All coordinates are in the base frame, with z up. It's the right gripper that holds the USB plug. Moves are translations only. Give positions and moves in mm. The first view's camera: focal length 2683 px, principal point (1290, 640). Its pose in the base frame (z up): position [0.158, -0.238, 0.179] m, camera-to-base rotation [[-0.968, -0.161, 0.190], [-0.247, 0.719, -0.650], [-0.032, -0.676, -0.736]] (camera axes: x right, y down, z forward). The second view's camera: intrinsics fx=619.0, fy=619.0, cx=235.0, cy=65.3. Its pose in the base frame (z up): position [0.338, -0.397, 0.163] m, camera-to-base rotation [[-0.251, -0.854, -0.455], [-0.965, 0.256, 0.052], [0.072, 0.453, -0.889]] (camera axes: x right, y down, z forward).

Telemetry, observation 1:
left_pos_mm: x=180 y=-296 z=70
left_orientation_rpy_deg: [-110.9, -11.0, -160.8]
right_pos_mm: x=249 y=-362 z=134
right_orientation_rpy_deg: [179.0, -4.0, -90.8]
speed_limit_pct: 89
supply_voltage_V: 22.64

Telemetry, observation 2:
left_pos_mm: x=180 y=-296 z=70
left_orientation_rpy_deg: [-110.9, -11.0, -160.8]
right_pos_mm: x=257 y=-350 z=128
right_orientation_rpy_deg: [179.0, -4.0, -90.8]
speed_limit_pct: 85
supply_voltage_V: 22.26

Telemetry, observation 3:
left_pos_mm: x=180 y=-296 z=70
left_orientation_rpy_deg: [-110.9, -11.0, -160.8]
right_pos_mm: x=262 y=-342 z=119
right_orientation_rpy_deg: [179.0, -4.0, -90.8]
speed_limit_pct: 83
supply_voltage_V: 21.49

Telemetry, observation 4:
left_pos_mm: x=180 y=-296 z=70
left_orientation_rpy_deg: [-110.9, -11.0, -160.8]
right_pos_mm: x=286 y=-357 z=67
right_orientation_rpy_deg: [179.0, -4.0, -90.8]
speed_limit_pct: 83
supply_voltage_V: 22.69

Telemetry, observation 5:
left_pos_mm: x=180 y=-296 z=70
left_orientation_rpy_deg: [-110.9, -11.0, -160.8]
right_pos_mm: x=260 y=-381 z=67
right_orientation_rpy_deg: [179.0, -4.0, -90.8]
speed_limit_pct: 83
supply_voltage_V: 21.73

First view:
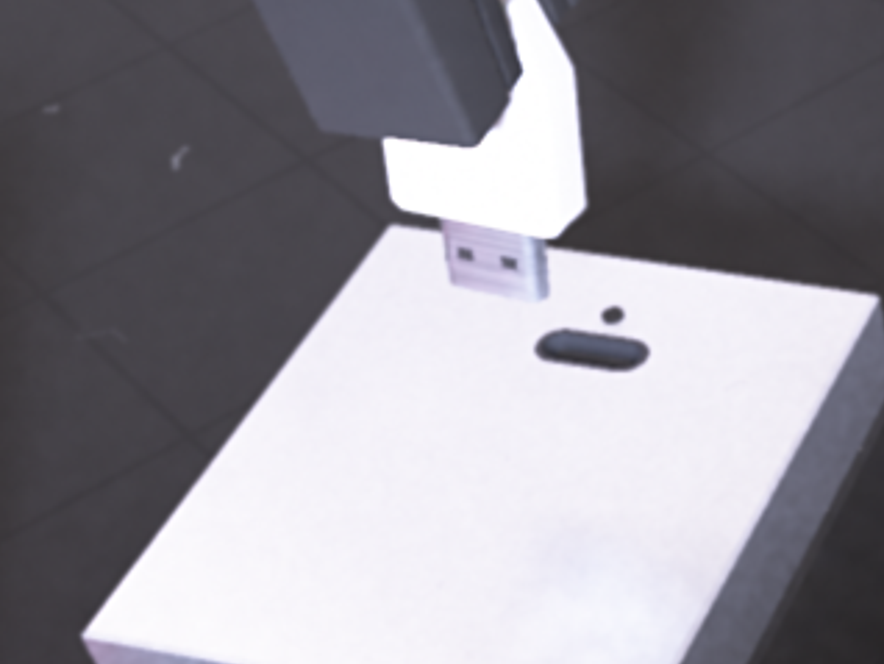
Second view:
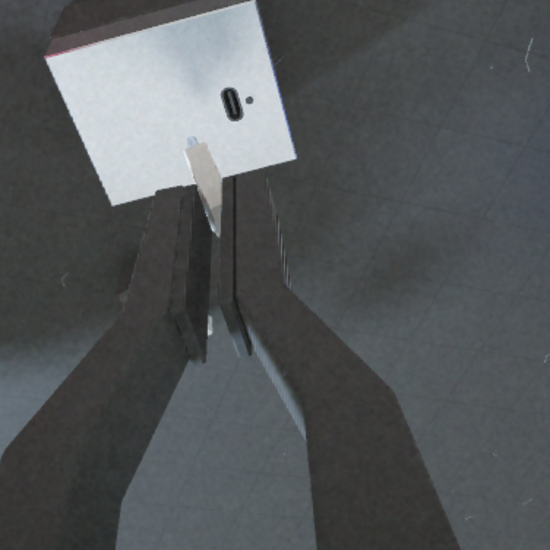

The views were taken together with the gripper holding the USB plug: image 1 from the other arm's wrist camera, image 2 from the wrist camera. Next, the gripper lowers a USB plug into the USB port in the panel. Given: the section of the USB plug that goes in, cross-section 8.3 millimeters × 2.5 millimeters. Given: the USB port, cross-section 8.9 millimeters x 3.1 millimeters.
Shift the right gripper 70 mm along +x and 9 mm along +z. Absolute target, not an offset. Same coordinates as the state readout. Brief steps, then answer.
Now at x=260 y=-381 z=67
Move by x=70 y=0 z=9
x: 260 + 70 = 330
y: -381 + 0 = -381
z: 67 + 9 = 76
Final answer: x=330 y=-381 z=76
